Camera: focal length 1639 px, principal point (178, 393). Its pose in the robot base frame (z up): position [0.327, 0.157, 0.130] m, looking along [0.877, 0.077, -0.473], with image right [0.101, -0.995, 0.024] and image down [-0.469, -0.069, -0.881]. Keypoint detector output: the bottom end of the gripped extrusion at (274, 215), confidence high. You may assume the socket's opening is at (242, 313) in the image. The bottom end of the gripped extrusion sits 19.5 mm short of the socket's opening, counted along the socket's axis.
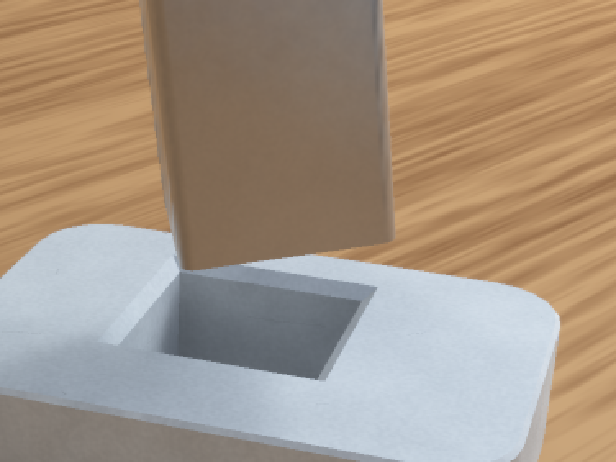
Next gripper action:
Tilt the gripped extrusion's tail end 8° right, pivoting on its leading end. Roll it 24° clockwise, as seen from its tail end. Move the gripped extrusion 0.39 cm left and 0.81 cm away from the camera. Then guide it straight in.

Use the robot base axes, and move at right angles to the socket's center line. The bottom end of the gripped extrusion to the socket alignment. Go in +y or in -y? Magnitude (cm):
+y, 0.42 cm

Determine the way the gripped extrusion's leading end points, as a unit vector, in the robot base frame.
[0.02, -0.14, -0.99]

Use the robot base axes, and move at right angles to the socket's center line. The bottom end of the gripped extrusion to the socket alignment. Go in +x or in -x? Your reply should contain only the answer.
+x

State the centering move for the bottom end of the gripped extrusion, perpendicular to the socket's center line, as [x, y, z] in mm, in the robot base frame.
[8.0, 4.2, 0.0]
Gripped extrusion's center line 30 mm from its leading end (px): (255, 10)
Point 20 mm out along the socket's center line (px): (248, 191)
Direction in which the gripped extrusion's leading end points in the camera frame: [0.11, 0.87, 0.48]
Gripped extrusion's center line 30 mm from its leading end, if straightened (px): (285, 9)
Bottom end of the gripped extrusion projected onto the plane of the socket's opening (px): (267, 337)
